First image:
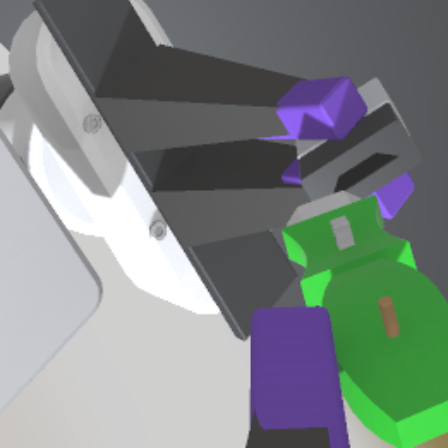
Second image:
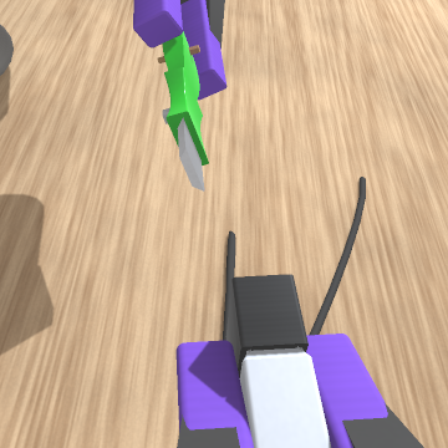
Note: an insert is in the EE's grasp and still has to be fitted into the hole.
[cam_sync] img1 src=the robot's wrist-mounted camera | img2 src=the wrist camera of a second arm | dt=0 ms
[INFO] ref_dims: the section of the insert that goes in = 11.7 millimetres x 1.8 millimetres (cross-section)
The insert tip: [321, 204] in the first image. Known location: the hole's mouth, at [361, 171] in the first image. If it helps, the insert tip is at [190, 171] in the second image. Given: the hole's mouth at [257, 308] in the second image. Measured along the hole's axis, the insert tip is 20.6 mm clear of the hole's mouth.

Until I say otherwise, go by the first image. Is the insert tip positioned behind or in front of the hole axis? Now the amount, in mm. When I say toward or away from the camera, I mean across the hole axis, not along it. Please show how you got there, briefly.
The first image: tip at [321, 204], hole at [361, 171]
The second image: tip at [190, 171], hole at [257, 308]
Let g be the gap along the axis, d the offset away from the first image's camera, and s the offset to the right in the first image
s ≈ -7.5 mm
In the first image it looks 2.6 mm out along the axis: 0.43 g + 0.9 d + 0.05 s = 2.6
In the second image it looks 21.4 mm out along the axis: 0.93 g + 0.06 d - 0.37 s = 21.4
Solving: g = 20.4 mm, d = -6.5 mm
Answer: 6.5 mm in front
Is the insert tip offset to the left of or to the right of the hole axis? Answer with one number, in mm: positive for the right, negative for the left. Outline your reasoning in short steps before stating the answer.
Tip at [321, 204], hole at [361, 171]
Gap along the axis ≈ 20.6 mm
Pushed straight in, it lands at [311, 144]
Its miss has a component of 42.4 px to the left
Scale that way ≈ 5.64 px/mm
Offset = 42.4 / 5.64 = 7.5 mm
Answer: -7.5
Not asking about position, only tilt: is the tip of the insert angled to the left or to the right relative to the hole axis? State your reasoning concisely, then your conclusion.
Tip at [321, 204]
30 mm back along its center line: [381, 321]
If it were straight, that would be at [346, 345]
The difference has a component of 40.2 px to the right
At about 9.25 px/mm, that's 40.2 / 9.25 = 4.3 mm
Its back end leans asin(4.3 / 30) = 8° that way, so its tip points to the left
Answer: Left
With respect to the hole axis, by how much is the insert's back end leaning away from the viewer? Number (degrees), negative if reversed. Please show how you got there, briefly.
If it were straight, the insert would be seen about 27° from end-on
It's seen about 25° from end-on
Its back end leans 27 - 25 = 2° toward the viewer, so its tip points away from the viewer
Answer: -2
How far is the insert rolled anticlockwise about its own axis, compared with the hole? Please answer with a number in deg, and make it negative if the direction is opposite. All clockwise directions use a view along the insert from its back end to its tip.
-17
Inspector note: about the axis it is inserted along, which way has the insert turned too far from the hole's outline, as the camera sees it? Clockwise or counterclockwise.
clockwise
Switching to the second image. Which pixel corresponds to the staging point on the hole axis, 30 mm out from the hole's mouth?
[231, 143]
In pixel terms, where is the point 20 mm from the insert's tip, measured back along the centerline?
[184, 98]
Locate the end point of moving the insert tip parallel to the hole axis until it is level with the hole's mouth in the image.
[200, 296]
